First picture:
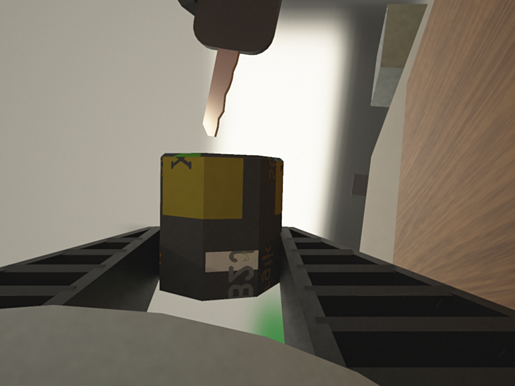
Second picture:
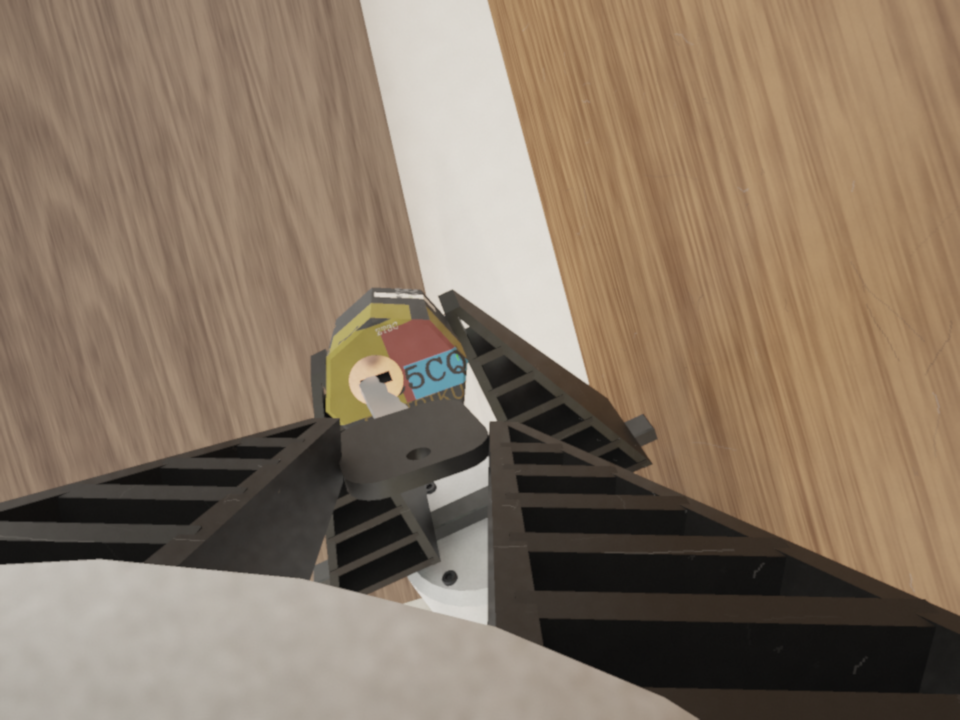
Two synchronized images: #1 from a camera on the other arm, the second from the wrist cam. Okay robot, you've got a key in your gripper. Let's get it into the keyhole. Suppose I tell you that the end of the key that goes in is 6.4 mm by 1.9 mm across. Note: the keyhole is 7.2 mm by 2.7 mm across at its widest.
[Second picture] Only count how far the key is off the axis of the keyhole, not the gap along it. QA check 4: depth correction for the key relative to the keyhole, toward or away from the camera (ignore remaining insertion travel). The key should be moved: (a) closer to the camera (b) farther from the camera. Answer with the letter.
b
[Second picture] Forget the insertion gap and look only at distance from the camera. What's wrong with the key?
Too close to the camera.
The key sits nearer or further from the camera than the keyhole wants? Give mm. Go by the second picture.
Nearer, 2.3 mm.
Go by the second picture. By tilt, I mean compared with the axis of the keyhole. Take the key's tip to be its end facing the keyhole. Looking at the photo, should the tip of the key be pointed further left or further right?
It should be pointed further right.
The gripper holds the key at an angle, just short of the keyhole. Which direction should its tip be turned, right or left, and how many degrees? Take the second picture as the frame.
Right, 11 degrees
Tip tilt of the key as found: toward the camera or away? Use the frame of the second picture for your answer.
As found, the tip is tilted 3° away from the camera.
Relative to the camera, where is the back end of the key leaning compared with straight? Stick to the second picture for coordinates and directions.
Toward the camera
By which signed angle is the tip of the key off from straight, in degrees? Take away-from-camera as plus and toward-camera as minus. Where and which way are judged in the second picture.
+3°
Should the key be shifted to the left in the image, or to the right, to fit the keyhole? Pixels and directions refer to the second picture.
It should be shifted to the right.
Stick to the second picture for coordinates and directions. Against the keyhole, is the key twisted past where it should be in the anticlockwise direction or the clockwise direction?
clockwise
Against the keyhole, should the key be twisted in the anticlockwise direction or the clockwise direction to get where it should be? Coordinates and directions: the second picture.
anticlockwise
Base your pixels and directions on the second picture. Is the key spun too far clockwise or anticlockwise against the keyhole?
clockwise
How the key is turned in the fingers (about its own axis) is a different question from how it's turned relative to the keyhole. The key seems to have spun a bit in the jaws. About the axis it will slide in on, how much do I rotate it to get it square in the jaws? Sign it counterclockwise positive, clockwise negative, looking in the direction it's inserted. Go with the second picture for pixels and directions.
-12°
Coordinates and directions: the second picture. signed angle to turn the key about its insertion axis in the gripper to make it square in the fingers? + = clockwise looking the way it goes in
+12°
